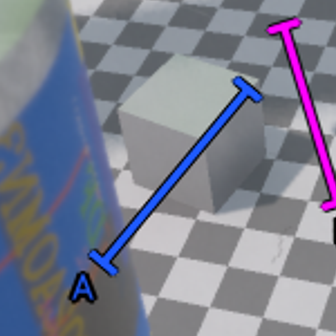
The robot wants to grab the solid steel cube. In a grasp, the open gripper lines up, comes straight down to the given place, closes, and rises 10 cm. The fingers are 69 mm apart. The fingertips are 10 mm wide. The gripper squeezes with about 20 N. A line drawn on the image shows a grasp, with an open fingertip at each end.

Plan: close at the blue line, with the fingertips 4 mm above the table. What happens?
It's held firmly, and lifts cleanly.
